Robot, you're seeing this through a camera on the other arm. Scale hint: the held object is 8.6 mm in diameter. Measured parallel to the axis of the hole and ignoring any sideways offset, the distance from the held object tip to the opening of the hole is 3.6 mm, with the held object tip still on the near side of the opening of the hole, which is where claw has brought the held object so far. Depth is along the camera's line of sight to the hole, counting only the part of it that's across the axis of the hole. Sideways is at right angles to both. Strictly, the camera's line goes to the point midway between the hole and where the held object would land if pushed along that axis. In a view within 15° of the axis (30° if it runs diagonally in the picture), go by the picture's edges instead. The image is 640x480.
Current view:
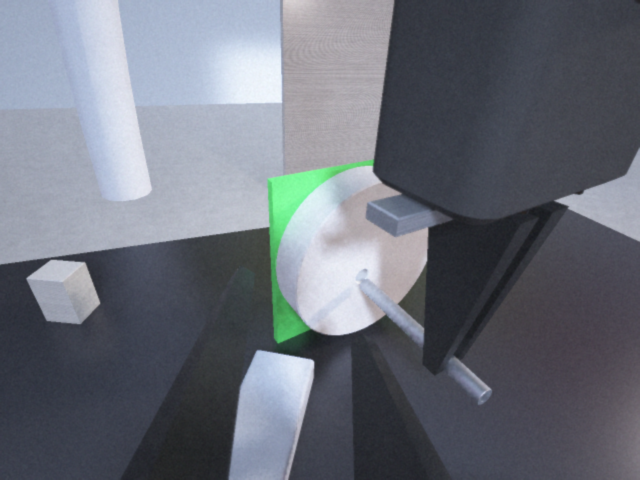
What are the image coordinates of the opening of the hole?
(362, 276)

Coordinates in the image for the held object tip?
(365, 284)

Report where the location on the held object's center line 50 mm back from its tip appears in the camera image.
(418, 334)

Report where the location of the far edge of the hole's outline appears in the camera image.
(365, 279)

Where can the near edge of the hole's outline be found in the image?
(358, 273)

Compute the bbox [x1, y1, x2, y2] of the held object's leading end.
[359, 278, 370, 290]

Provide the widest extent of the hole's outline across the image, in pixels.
15 px

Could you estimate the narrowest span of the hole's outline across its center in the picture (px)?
9 px

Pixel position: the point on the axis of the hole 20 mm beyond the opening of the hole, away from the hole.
(383, 293)

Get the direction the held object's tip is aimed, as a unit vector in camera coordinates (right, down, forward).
[-0.46, -0.43, 0.78]

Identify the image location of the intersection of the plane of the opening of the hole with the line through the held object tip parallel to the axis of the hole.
(361, 281)

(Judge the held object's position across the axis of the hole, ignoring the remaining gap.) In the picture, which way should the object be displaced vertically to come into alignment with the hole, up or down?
Up

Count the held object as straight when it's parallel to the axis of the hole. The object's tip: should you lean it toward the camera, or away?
toward

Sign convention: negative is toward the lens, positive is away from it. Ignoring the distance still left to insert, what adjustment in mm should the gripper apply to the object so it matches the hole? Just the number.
-3

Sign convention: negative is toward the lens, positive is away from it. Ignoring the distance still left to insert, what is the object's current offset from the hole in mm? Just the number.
3
